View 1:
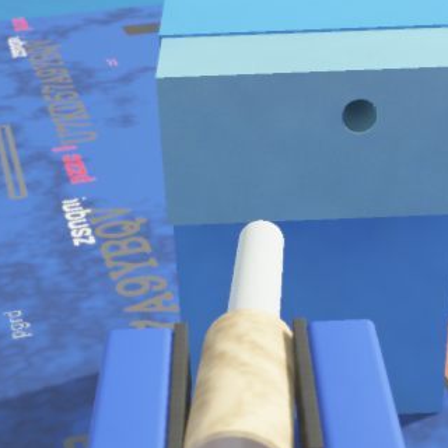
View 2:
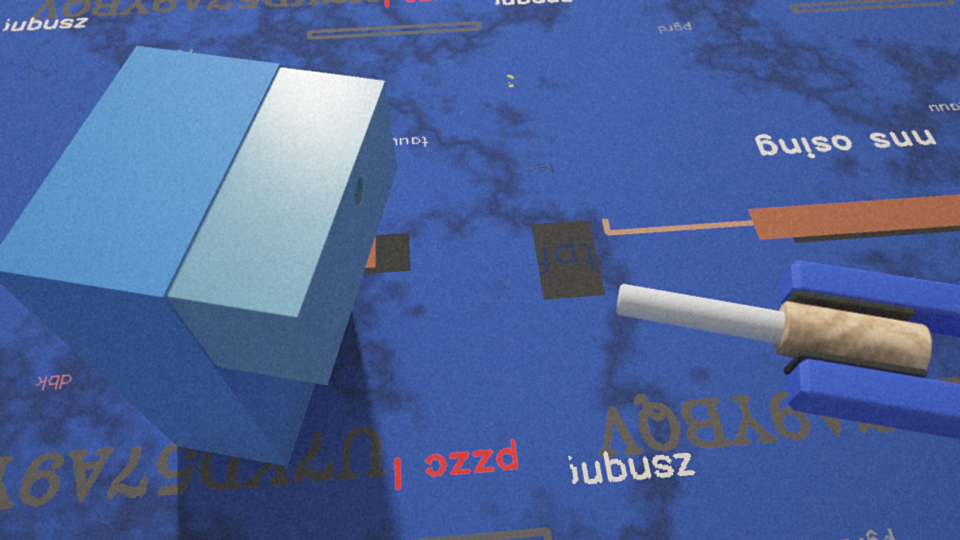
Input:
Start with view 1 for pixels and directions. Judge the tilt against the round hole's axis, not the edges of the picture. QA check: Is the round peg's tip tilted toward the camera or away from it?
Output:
The tip is tilted 5° away from the camera.

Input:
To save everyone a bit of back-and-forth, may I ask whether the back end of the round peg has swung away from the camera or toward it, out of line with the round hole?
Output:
Toward

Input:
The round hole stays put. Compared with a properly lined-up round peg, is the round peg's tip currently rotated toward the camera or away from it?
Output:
The tip is rotated 5° away from the camera.

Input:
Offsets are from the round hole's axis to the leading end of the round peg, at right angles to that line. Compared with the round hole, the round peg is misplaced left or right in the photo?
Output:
Left

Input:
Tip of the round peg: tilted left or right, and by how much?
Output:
Right by 4°

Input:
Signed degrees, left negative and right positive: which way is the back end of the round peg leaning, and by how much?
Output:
-4°

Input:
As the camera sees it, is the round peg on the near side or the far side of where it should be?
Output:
the near side

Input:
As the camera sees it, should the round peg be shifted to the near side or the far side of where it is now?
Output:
the far side

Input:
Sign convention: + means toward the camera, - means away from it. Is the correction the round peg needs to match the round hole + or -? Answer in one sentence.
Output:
The correction is -.
